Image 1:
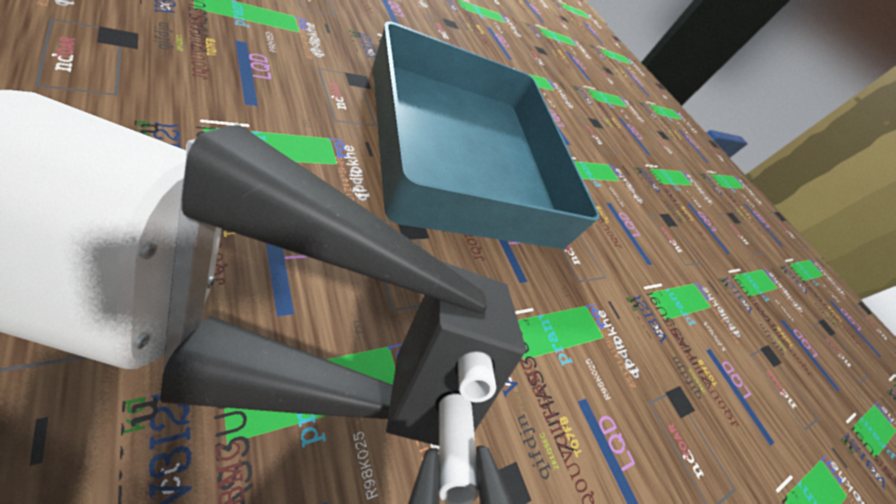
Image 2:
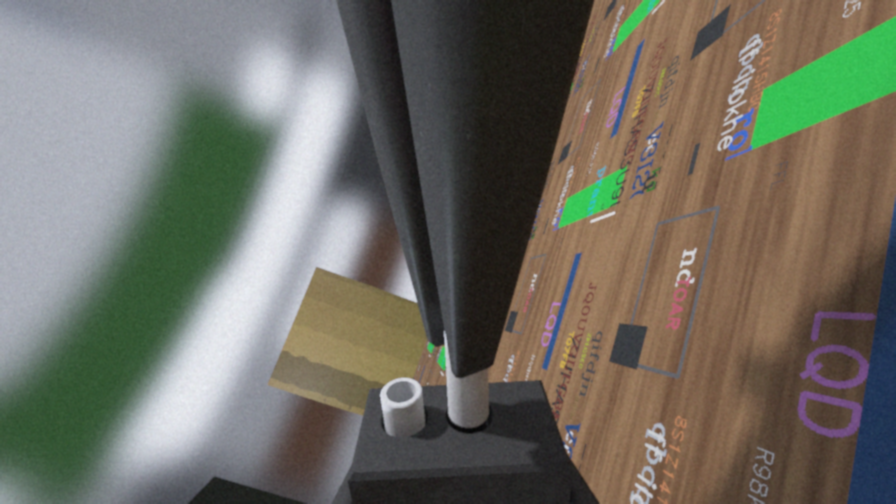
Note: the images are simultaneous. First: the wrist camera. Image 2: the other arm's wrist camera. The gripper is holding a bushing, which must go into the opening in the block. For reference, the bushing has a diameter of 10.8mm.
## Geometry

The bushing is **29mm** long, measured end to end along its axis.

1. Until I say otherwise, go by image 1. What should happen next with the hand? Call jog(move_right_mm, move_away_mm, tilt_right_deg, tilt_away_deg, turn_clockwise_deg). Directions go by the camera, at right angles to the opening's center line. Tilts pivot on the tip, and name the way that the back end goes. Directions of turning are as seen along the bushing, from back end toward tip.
jog(-0.4, 0.0, 0, -1, 0)

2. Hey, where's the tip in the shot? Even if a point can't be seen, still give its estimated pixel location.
[455, 405]

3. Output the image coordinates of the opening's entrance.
[453, 404]

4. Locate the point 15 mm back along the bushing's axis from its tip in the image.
[457, 446]

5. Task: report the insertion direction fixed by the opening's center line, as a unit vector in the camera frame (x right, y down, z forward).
[-0.02, -0.45, 0.90]

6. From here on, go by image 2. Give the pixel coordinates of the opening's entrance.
[469, 414]

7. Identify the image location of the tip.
[468, 411]

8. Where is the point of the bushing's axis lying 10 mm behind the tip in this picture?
[467, 382]

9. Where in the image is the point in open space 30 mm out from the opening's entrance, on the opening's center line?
[465, 319]

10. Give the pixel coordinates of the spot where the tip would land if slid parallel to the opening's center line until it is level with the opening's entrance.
[468, 412]

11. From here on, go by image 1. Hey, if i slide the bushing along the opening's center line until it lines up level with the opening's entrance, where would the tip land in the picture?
[455, 404]
